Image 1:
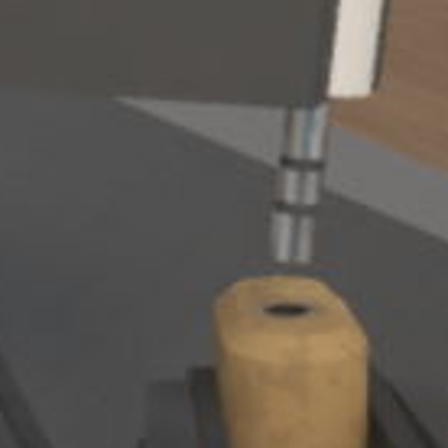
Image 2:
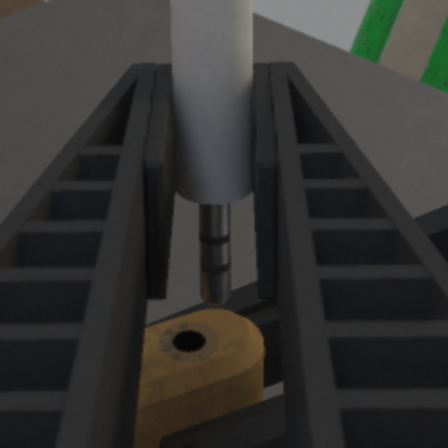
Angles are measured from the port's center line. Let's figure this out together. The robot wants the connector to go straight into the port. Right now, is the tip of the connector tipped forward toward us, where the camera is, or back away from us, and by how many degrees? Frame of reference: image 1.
Back away from us, 2.1 degrees.
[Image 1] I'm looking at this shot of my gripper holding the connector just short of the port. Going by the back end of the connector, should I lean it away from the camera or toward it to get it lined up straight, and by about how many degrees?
Away from the camera, 2.1°
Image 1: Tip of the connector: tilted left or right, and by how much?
Left by 6.6°
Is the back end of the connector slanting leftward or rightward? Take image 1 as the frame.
It slants rightward.
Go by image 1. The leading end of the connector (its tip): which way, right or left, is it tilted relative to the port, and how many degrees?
Left, 6.6°
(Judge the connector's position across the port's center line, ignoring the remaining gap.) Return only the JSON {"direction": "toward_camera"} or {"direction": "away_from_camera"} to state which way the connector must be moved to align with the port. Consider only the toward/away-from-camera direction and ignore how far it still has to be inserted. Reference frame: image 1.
{"direction": "away_from_camera"}
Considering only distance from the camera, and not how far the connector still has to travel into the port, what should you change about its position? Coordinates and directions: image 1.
Move it farther from the camera
